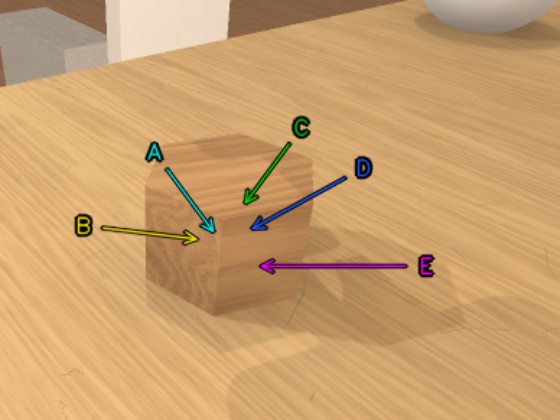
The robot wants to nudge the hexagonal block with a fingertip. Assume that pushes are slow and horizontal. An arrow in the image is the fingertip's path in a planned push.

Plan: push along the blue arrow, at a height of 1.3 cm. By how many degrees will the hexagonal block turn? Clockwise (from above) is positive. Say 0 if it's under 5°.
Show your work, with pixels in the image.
The push goes from [345, 178] to [252, 228].
In the image, it goes mostly left.
The center of mass is at [227, 219]. Projected to the push's height, it's at [226, 230].
The push's line passes below the center of mass.
Pushing left, below the center of mass, turns it clockwise.
Answer: 24
